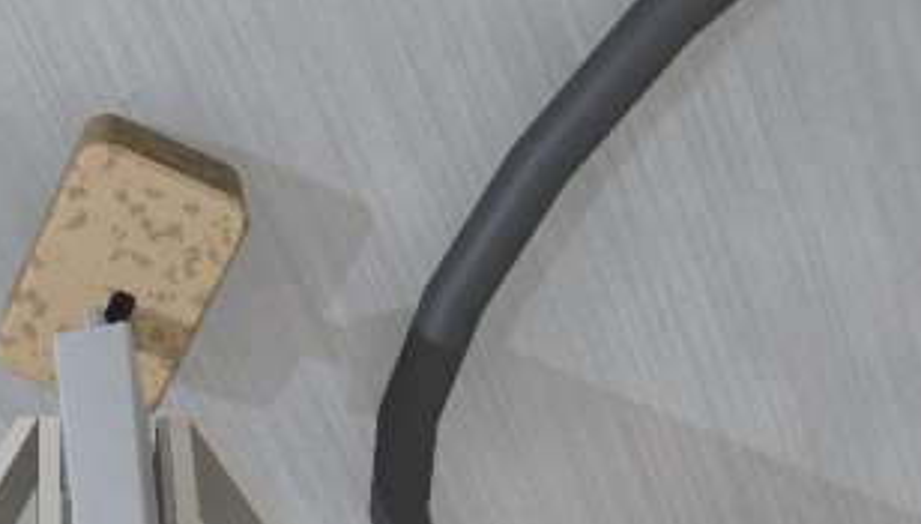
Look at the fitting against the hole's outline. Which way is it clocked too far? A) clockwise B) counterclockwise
B
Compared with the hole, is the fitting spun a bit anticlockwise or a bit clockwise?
anticlockwise
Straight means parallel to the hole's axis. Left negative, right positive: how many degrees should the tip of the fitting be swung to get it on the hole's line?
5°
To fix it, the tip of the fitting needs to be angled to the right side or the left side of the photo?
It needs to be angled to the right side.
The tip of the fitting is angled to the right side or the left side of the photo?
It is angled to the left side.
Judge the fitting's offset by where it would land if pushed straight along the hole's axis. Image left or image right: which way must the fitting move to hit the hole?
Image right
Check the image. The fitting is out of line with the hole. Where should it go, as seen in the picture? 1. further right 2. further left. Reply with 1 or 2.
1
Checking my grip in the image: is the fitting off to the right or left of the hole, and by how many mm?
Left, 1.7 mm
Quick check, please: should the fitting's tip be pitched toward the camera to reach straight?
No
